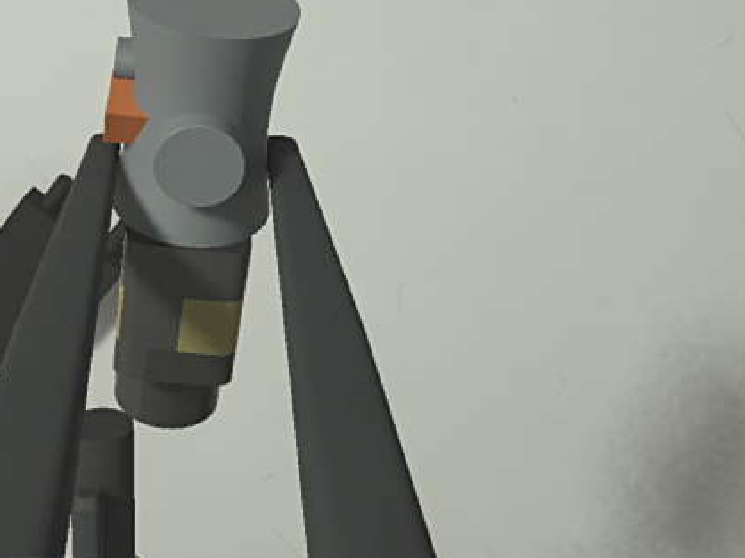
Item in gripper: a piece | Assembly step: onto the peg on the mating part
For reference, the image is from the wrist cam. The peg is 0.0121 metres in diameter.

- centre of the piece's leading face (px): [166, 395]
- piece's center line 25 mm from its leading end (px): [179, 281]
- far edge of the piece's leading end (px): [165, 362]
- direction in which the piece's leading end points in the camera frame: [-0.10, 0.88, 0.46]
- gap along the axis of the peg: 6 mm
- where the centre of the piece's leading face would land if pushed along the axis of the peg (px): [166, 423]
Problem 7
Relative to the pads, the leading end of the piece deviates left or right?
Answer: left
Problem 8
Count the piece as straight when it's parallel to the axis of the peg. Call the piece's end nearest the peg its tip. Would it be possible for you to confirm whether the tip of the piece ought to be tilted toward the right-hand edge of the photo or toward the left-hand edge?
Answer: It ought to be tilted toward the right-hand edge.
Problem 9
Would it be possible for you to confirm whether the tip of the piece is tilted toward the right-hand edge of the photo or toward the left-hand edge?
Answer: It is tilted toward the left-hand edge.
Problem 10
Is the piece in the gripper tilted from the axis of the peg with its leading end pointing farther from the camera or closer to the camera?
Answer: farther
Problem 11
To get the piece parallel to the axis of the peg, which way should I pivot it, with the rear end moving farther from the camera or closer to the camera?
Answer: farther
